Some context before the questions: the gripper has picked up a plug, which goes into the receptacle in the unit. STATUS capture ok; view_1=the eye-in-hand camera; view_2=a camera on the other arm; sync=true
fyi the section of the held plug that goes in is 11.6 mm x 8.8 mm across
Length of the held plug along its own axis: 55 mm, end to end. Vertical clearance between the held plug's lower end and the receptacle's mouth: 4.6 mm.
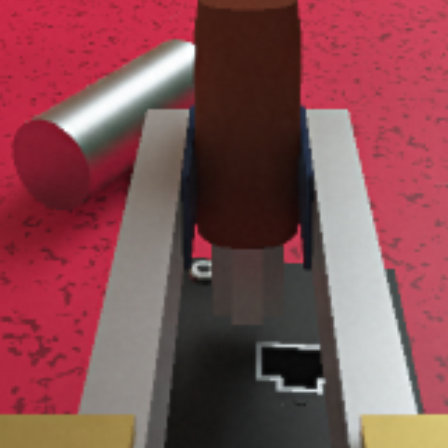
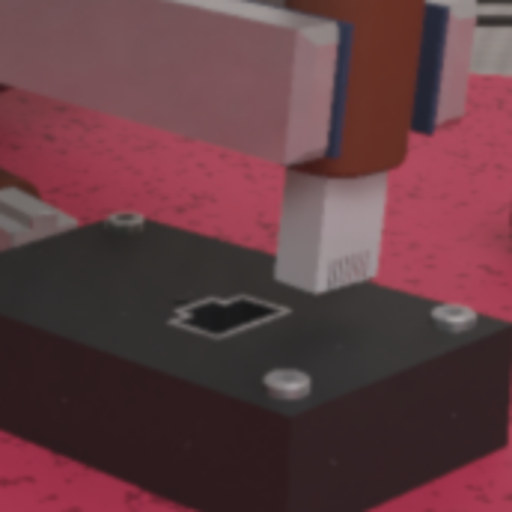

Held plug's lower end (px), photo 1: (247, 305)
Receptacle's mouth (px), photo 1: (298, 362)
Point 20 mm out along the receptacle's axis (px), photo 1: (308, 259)
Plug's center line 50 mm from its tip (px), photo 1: (247, 24)
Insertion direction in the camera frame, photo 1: [-0.06, 0.93, 0.37]
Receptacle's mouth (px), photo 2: (230, 316)
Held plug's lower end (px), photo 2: (325, 279)
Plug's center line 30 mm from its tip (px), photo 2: (351, 37)
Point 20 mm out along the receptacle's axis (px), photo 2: (231, 161)
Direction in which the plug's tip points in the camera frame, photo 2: [-0.03, 0.90, 0.43]
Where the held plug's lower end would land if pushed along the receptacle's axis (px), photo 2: (324, 314)
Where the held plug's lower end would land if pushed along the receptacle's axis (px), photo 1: (246, 327)

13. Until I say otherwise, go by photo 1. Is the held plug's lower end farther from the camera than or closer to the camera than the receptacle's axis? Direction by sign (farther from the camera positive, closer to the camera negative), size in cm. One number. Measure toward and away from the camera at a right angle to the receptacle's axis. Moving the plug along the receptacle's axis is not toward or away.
0.7

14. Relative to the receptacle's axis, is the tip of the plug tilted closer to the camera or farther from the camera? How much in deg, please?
Closer, 2 degrees

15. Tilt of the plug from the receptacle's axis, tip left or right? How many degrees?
Right, 3 degrees

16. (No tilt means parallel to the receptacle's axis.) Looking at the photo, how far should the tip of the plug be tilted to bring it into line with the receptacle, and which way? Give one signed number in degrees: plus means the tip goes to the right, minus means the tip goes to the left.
-3°

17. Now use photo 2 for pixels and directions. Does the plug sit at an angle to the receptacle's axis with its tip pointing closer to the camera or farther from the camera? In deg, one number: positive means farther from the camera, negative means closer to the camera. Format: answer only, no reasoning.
-1
